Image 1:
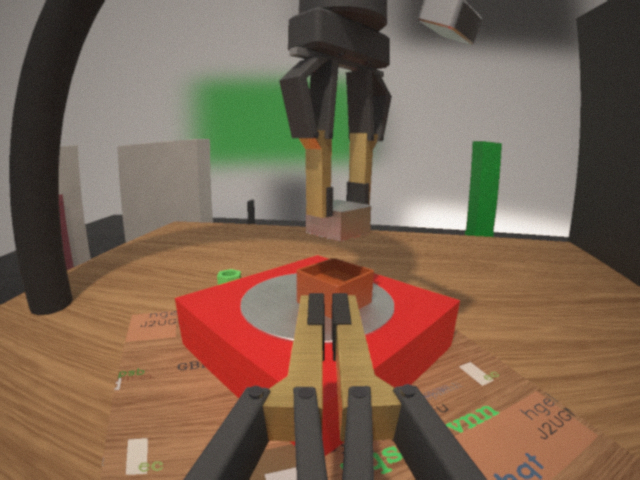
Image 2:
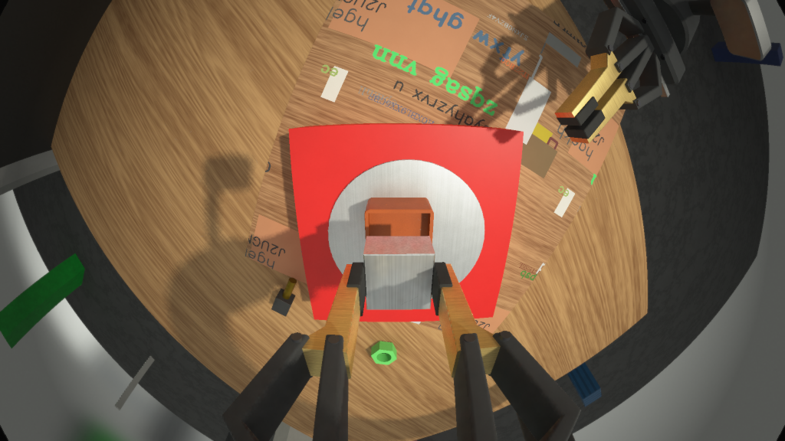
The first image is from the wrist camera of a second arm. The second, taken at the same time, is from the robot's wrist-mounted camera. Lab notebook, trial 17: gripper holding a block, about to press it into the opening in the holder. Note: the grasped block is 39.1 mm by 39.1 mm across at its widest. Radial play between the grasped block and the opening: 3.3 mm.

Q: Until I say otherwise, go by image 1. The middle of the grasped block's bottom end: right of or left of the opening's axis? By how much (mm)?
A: Right, 1.8 mm
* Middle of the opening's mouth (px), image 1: (335, 270)
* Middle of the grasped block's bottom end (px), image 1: (338, 232)
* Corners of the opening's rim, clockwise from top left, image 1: (298, 270), (333, 258), (371, 270), (337, 284)
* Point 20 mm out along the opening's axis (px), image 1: (335, 248)
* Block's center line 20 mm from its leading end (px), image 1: (338, 210)
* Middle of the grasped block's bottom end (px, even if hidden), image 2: (397, 263)
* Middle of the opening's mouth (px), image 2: (399, 241)
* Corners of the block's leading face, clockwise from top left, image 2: (367, 236), (428, 236), (425, 286), (369, 286)
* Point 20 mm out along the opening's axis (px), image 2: (399, 253)
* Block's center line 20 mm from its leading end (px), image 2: (398, 280)
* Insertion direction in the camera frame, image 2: [-0.01, -0.36, 0.93]
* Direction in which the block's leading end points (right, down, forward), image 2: [-0.01, -0.36, 0.93]
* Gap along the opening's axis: 34.1 mm
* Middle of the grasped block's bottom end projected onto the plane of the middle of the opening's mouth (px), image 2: (396, 240)
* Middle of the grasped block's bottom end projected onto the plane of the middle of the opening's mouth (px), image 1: (337, 270)
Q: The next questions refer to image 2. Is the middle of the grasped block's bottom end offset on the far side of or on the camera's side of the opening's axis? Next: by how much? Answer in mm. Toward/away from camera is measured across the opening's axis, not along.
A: Camera's side, 0.9 mm
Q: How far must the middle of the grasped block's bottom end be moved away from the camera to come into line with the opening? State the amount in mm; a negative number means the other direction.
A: 0.9
